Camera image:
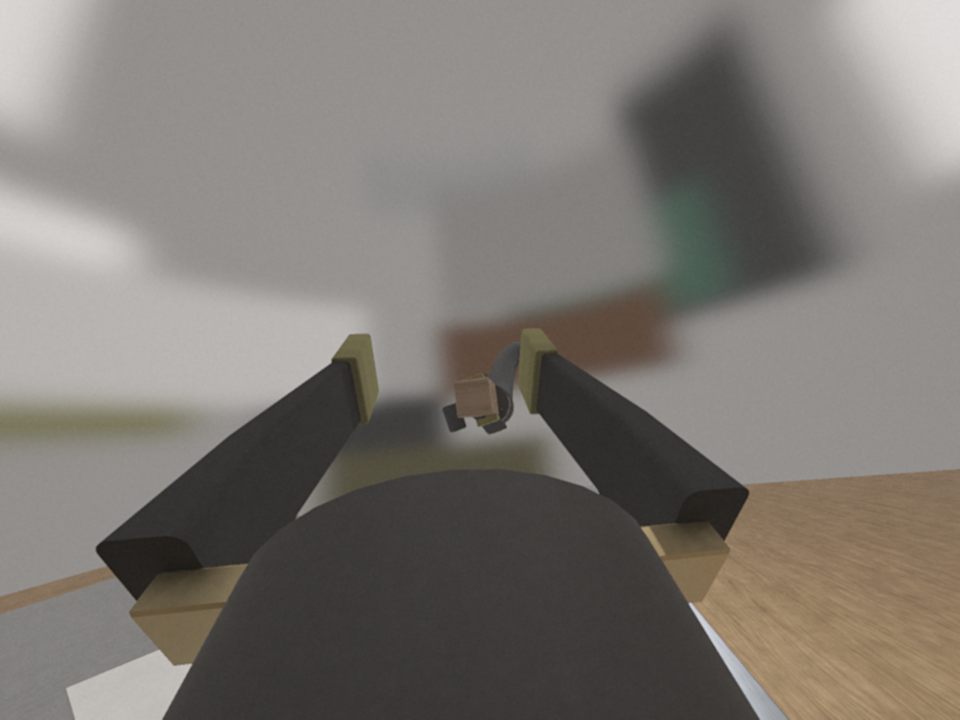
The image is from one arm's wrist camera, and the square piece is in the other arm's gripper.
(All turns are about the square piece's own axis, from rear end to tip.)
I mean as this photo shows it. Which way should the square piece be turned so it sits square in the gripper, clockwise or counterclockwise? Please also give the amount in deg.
12.5° counterclockwise
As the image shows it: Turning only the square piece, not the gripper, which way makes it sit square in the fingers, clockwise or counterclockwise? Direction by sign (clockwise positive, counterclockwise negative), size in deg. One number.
-12.5
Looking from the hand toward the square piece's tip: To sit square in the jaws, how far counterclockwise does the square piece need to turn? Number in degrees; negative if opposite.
-12.5
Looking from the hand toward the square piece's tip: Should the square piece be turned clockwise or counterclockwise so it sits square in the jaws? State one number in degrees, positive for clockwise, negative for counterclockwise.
12.5
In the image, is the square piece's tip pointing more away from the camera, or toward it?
Toward
